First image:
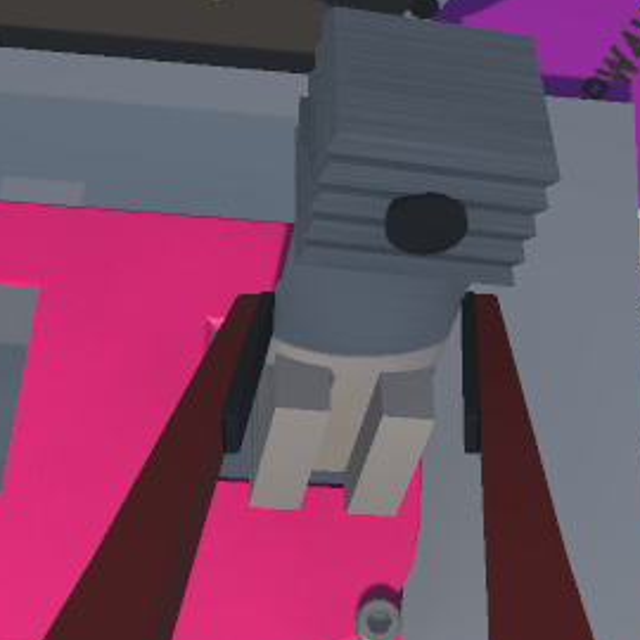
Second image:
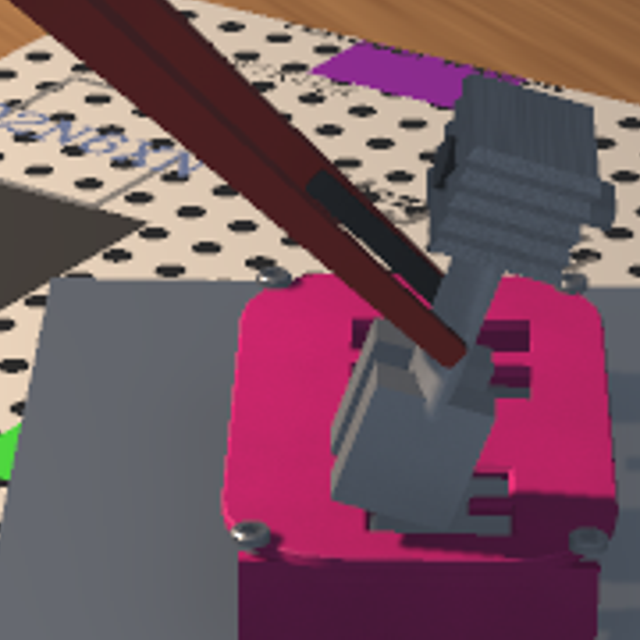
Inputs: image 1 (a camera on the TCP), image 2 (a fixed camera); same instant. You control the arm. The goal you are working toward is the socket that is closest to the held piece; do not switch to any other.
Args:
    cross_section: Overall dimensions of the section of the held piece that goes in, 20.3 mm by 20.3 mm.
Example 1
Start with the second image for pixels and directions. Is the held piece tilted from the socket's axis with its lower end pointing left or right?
left
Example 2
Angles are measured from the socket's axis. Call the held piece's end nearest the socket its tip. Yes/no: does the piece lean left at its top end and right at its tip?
no
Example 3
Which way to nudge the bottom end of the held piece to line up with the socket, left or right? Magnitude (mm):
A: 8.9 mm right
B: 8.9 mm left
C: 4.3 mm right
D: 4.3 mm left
A
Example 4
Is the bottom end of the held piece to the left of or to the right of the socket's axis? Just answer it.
left
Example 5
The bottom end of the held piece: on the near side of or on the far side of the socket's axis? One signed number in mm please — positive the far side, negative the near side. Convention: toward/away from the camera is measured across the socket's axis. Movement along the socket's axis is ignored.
-6.1
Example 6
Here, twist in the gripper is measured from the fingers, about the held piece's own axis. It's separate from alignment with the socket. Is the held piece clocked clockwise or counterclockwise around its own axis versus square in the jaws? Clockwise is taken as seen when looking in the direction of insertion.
counterclockwise
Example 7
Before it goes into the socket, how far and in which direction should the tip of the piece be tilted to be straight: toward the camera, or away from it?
6.9° toward the camera
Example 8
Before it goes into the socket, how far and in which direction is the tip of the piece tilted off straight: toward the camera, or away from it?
6.9° away from the camera
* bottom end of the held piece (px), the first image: (320, 451)
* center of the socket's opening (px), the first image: (282, 401)
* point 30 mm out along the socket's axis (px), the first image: (287, 328)
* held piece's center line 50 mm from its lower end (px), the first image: (398, 213)
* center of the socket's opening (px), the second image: (440, 498)
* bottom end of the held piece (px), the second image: (387, 482)
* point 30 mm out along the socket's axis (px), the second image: (445, 336)
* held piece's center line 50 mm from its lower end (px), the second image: (489, 236)
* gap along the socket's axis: 6.0 mm
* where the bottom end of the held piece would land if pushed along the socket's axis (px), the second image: (386, 514)
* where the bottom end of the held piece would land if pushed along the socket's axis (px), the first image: (318, 462)
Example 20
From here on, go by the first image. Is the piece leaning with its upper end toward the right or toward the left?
Its upper end is leaning toward the right.
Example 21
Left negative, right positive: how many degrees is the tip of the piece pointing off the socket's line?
-6.1°
